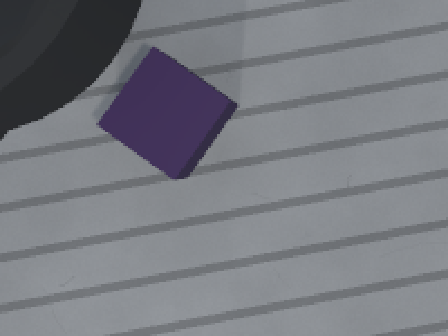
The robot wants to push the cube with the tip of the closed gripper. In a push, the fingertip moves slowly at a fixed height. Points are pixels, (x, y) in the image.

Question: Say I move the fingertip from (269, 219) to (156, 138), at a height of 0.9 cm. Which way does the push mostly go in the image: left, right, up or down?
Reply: left

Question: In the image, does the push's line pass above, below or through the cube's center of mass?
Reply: Below it

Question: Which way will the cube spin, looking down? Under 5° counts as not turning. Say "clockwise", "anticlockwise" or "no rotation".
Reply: clockwise
